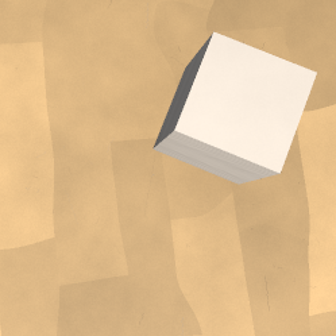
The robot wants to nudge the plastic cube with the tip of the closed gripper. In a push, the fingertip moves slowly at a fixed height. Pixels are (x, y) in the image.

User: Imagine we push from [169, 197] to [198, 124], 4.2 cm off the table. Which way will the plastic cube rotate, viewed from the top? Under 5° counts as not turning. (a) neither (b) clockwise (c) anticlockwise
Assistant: b
